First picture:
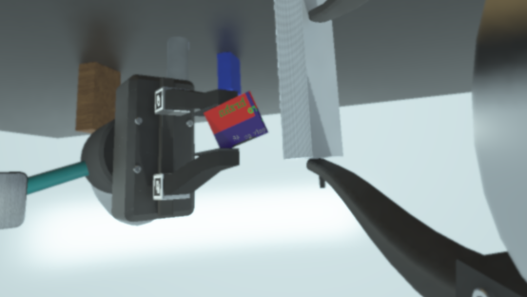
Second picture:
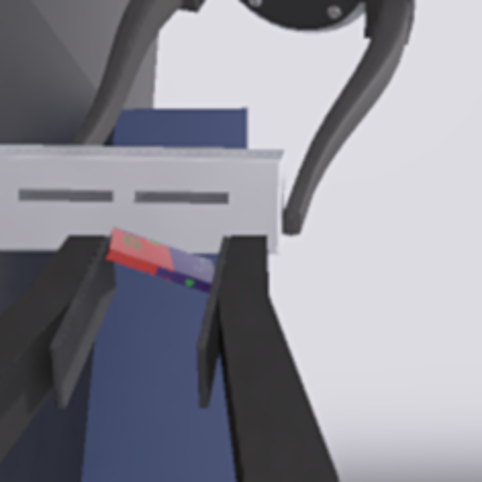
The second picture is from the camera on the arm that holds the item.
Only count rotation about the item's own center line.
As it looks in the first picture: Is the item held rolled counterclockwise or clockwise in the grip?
counterclockwise
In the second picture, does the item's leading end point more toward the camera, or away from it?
away
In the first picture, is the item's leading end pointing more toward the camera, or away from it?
toward
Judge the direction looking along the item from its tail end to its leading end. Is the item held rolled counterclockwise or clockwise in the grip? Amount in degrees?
21° clockwise
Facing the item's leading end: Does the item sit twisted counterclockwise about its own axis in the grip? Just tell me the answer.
yes
